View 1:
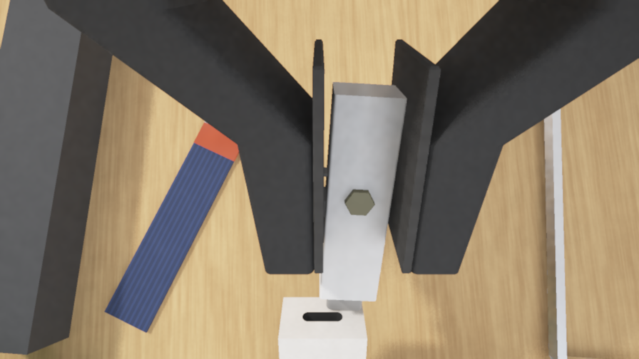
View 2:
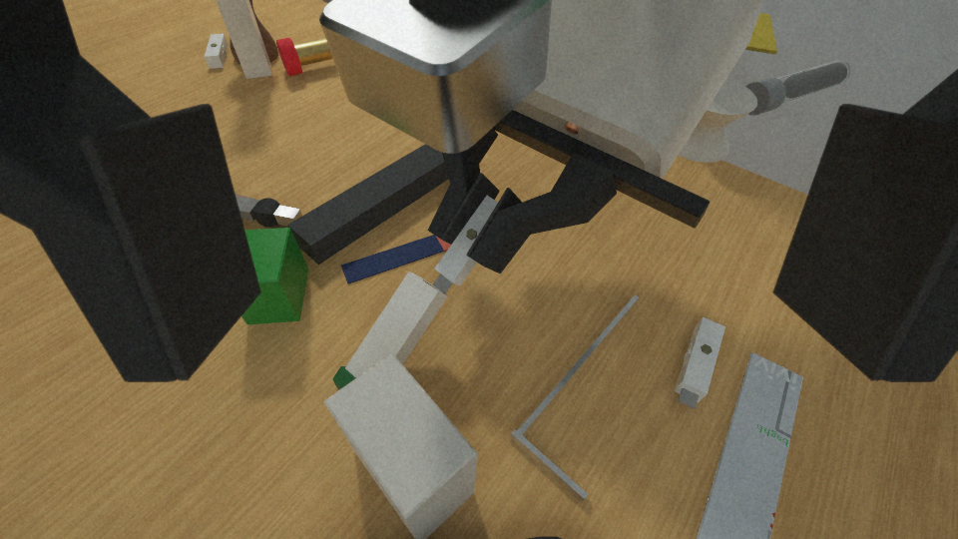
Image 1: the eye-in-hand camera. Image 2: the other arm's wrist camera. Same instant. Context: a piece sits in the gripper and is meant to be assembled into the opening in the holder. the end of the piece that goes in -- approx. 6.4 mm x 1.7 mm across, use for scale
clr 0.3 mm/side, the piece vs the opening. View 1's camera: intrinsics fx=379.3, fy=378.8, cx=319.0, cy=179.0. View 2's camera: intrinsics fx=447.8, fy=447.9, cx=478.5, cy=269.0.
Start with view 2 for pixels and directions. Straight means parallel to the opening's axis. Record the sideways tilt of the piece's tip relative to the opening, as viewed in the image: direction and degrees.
Left, 2°
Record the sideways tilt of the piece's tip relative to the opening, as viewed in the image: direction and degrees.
Left, 2°
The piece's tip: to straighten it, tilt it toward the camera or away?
Toward, by 3°.
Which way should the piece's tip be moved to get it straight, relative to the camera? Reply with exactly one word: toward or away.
toward
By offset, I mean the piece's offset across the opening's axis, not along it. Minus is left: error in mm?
4 mm
